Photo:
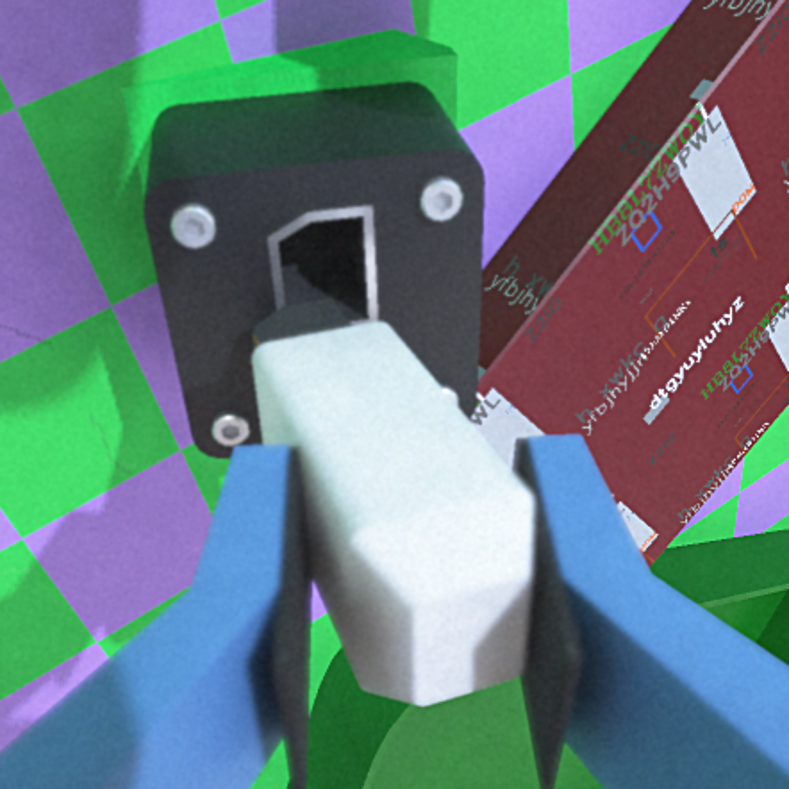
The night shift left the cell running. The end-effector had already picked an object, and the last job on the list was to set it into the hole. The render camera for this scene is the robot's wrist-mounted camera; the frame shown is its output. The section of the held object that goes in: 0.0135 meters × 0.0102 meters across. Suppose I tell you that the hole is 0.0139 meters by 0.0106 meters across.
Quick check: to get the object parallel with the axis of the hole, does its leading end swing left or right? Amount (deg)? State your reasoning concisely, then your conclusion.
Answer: Leading end at (295, 354)
50 mm back along its center line: (449, 607)
If it were straight, that would be at (343, 652)
The difference has a component of 112.5 px right
At about 11.73 px/mm, that's 112.5 / 11.73 = 9.6 mm
Its rear end leans asin(9.6 / 50) = 11° that way, so its leading end points left
=> 11° right
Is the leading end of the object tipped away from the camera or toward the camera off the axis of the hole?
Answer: Away
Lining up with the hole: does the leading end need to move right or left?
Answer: Right
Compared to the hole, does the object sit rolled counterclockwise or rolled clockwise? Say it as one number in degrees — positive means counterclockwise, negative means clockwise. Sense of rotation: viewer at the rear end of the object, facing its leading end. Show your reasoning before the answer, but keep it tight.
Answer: Across its leading end, its midline runs from (256, 361) to (333, 346)
Matched to the hole, that would run from (256, 362) to (333, 345)
So it's rolled about 1° clockwise
=> -1
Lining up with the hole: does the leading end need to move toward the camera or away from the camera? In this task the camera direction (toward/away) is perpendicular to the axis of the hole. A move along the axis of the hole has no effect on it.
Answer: Toward
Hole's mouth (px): (324, 274)
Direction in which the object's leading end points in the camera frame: [-0.32, -0.56, 0.76]
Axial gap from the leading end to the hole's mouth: 3.2 mm
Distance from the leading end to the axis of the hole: 10.1 mm
